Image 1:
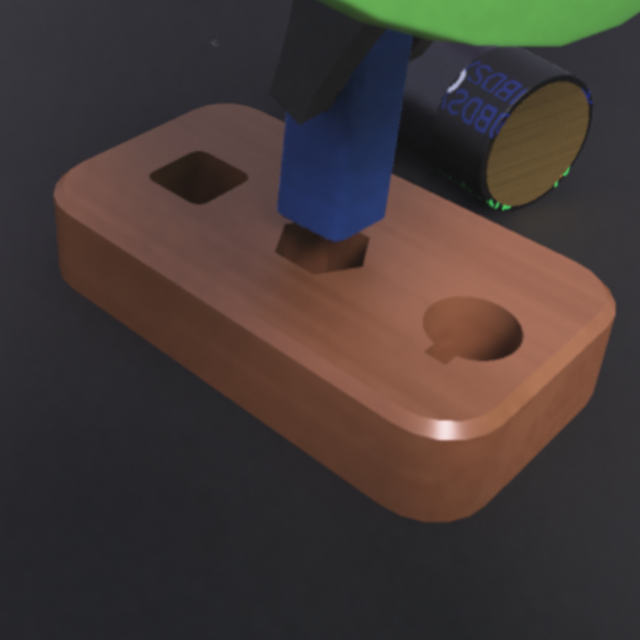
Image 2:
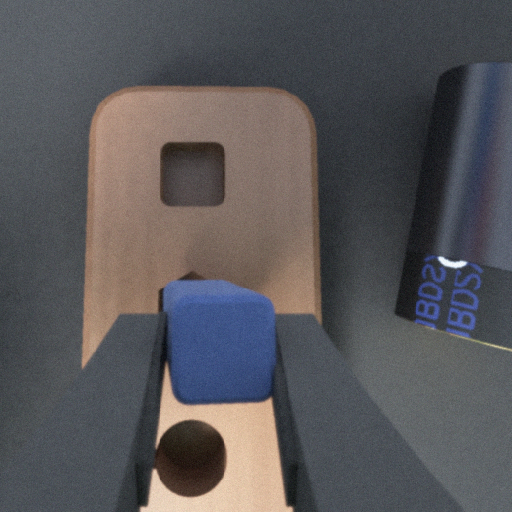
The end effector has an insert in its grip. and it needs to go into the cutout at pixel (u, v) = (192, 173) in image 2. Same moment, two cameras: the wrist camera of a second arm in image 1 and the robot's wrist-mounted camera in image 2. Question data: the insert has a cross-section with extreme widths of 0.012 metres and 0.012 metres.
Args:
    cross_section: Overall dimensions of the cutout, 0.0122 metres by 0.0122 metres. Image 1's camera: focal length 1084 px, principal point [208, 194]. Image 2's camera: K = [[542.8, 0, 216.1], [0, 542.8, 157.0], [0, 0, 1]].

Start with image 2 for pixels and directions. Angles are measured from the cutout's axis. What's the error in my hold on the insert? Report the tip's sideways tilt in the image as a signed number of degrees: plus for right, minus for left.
-5°

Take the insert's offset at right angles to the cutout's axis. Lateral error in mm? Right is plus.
1 mm

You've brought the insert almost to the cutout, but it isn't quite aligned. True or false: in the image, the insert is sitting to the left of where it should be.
False

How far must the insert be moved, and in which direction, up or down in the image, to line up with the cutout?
25 mm up

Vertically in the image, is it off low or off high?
Low

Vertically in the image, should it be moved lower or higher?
Higher

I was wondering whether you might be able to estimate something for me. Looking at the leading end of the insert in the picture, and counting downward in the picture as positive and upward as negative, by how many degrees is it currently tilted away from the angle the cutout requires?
+2°
